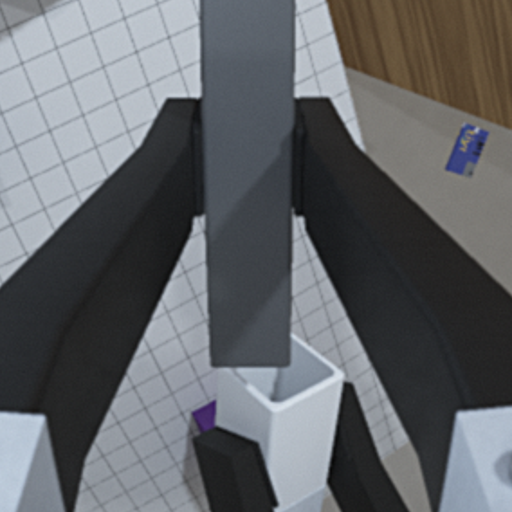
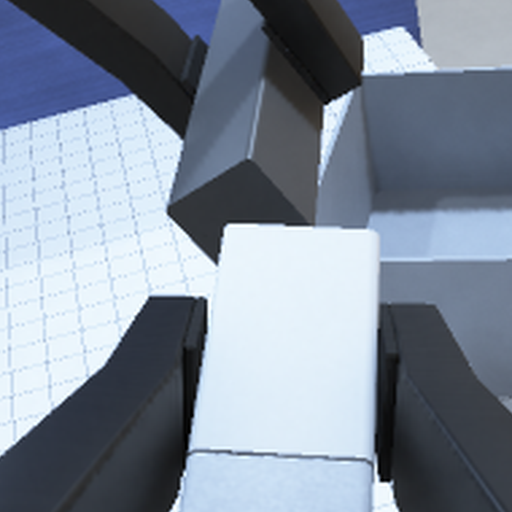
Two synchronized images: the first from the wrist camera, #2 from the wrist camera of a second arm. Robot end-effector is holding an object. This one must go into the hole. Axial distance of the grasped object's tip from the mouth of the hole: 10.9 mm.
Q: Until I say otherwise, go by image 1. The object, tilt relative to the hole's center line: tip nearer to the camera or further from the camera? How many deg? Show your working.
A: Tip at (250, 344)
50 mm back along its center line: (247, 107)
If it were straight, that would be at (266, 115)
The difference has a component of 7.5 px further from the camera
At about 2.35 px/mm, that's 7.5 / 2.35 = 3.2 mm
Its rear end leans asin(3.2 / 50) = 4° that way, so its tip points nearer to the camera
Answer: Nearer, 4°
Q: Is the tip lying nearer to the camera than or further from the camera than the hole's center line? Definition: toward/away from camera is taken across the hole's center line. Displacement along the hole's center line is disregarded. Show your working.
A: Image 1: tip at (250, 344), hole at (281, 367)
Image 2: tip at (240, 221), hole at (301, 281)
Let g be the gap along the axis, d the offset away from image 1's camera, and s the offset to the right in image 1
s ≈ -6.7 mm
In image 1 it looks 3.9 mm out along the axis: 0.75 g + 0.66 d + 0.02 s = 3.9
In image 2 it looks 7.4 mm out along the axis: 0.7 g - 0.5 d + 0.51 s = 7.4
Solving: g = 10.9 mm, d = -6.3 mm
Answer: Nearer
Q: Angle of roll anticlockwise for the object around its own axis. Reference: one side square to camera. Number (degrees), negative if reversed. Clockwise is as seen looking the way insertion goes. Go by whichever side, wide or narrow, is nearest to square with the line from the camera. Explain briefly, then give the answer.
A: Across its tip, its midline runs from (211, 344) to (289, 344)
Square to the camera, that would run from (211, 344) to (289, 344)
So it's rolled about 0°
Answer: 0
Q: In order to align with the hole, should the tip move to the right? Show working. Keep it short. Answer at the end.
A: Tip at (250, 344), hole at (281, 367)
Gap along the axis ≈ 10.9 mm
Pushed straight in, it lands at (247, 384)
Its miss has a component of 32.2 px to the left
Scale that way ≈ 4.82 px/mm
Offset = 32.2 / 4.82 = 6.7 mm
Answer: Yes
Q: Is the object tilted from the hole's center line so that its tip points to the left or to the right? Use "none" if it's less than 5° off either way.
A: none
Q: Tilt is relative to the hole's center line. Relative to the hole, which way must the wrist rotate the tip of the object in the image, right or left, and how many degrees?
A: Left, 4 degrees
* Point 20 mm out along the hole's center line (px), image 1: (288, 292)
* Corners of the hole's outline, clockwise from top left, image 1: (223, 360), (286, 332), (338, 373), (275, 406)
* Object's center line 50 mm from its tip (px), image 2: (269, 52)
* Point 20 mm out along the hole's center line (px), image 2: (310, 184)
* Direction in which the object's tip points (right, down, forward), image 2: [-0.03, 0.57, -0.82]
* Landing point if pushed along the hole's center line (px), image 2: (231, 276)
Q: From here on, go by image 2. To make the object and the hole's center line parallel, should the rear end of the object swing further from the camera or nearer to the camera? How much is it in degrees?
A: Nearer, 5°
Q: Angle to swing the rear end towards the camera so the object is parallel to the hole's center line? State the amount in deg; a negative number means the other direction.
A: 5
